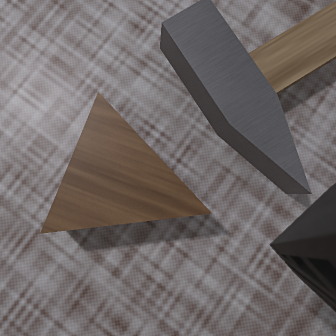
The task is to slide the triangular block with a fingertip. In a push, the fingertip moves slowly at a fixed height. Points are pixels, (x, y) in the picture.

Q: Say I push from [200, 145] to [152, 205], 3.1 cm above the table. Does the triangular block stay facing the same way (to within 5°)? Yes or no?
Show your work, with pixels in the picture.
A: In the picture, it goes mostly down.
The center of mass is at [120, 179].
The push's line passes right of the center of mass.
Pushing down, right of the center of mass, turns it clockwise.
Answer: No
